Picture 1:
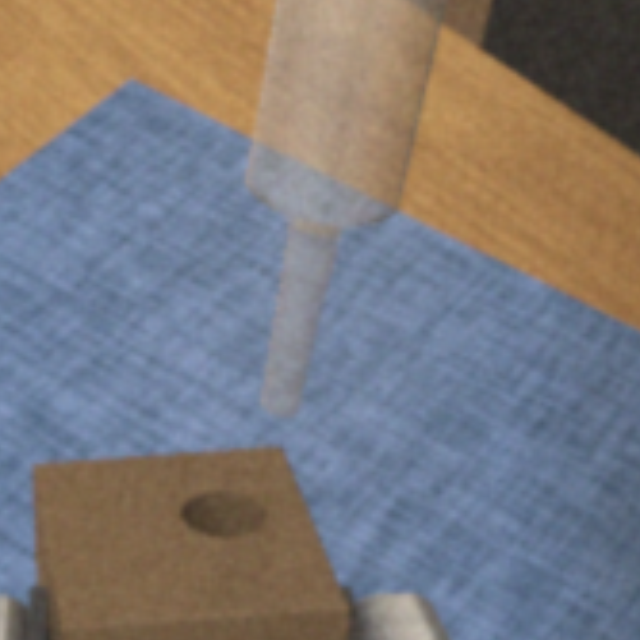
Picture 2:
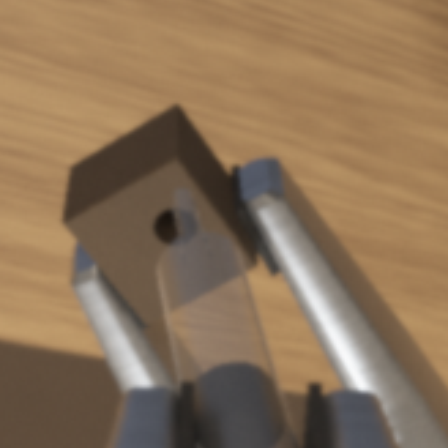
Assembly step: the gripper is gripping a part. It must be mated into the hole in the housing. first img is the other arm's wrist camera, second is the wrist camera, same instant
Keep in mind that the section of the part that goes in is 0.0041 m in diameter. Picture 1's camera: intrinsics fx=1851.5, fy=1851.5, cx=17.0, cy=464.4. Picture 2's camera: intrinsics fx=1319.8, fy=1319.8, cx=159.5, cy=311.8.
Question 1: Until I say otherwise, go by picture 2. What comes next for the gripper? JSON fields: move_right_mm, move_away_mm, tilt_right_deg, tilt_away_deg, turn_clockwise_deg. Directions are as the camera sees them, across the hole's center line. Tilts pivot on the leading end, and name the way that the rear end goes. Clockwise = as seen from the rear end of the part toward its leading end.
{"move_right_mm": -1.0, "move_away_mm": 9.2, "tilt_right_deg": -8, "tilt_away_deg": 1, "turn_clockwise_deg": 0}
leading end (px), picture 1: (279, 406)
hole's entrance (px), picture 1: (223, 513)
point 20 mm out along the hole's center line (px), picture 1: (230, 299)
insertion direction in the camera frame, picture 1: [0.03, 0.85, 0.52]
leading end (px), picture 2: (182, 197)
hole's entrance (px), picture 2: (175, 227)
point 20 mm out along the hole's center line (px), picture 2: (173, 297)
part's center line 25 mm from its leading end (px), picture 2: (204, 286)
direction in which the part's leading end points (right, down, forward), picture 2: [-0.11, -0.57, 0.82]
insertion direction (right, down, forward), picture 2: [0.02, -0.58, 0.81]
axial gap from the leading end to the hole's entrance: 6.0 mm
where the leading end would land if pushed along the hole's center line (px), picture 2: (182, 178)
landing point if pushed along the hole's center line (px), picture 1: (276, 465)
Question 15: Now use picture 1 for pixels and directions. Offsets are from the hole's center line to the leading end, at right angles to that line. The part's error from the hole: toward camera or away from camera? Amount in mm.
Away from camera, 8.2 mm.
